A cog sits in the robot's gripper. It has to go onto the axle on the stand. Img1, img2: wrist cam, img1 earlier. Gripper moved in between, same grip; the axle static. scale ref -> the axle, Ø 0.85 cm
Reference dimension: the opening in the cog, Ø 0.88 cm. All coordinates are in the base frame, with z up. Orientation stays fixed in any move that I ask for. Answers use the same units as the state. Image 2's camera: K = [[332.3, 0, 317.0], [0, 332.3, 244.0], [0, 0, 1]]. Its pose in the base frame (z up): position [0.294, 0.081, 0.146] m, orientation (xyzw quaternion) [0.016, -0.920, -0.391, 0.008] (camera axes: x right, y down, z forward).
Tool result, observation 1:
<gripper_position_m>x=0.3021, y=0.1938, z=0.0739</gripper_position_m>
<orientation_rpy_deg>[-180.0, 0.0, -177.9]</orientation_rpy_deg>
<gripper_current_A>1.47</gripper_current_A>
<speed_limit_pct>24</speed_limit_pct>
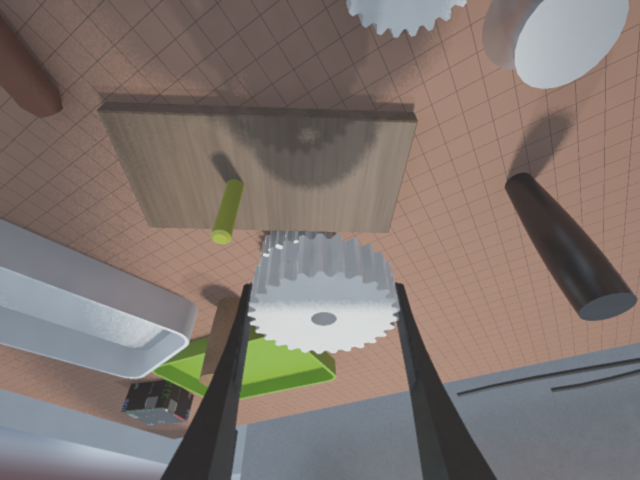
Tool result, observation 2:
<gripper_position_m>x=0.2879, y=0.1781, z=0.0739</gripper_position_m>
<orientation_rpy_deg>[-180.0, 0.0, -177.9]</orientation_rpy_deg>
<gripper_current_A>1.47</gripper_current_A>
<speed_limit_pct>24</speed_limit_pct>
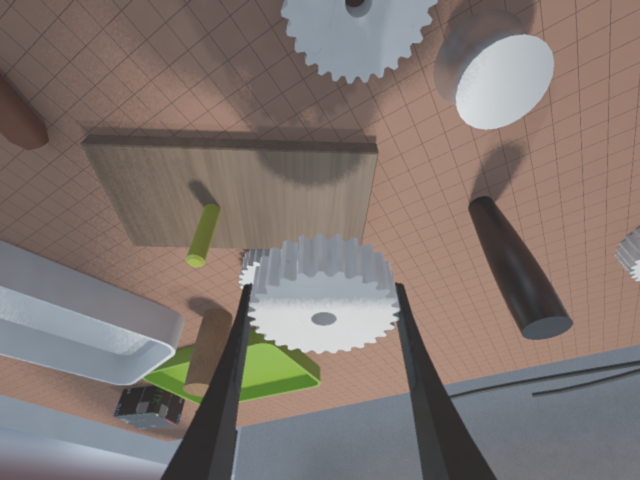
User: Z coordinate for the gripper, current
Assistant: 0.0739

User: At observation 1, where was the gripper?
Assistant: x=0.3021, y=0.1938, z=0.0739
